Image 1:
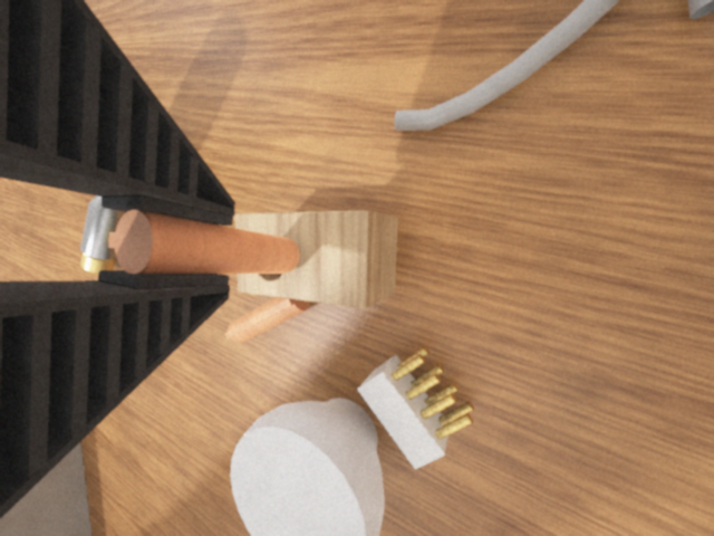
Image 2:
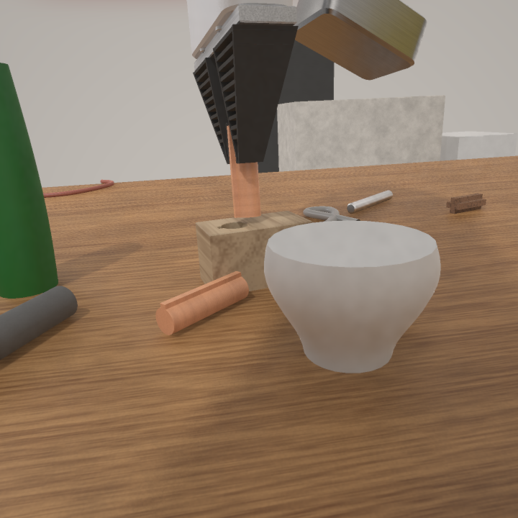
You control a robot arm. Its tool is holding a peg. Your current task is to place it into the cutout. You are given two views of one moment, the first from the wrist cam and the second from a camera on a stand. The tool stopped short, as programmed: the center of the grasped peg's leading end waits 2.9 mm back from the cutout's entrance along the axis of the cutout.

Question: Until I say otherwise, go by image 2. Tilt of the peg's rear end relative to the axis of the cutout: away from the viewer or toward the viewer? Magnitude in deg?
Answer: 6° away

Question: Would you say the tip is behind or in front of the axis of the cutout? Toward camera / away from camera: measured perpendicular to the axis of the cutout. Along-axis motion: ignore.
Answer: behind

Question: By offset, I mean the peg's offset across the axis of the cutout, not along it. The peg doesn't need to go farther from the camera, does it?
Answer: No, it doesn't.

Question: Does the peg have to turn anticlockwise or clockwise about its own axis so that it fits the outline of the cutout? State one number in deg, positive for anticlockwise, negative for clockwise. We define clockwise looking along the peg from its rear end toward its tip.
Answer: 2
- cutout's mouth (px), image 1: (268, 262)
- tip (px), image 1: (284, 255)
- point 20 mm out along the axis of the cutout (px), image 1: (219, 267)
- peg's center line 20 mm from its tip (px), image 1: (235, 251)
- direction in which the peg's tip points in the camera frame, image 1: [0.40, -0.01, 0.92]
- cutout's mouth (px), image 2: (234, 225)
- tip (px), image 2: (249, 216)
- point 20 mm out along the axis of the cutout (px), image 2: (231, 184)
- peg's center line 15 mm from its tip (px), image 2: (247, 185)
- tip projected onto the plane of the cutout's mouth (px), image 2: (249, 221)
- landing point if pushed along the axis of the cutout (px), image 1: (290, 255)
